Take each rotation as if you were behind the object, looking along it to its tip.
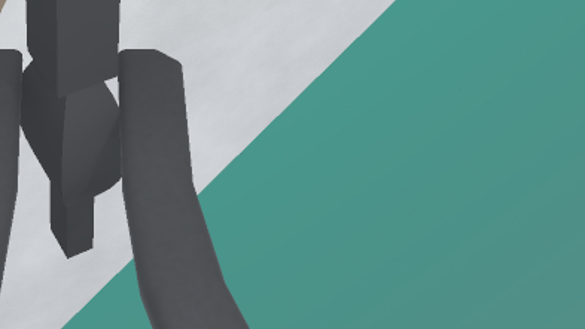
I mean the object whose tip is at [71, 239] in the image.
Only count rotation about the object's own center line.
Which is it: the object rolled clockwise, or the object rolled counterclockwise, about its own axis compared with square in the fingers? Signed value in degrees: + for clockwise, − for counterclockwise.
-26.0

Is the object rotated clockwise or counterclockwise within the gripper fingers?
Counterclockwise
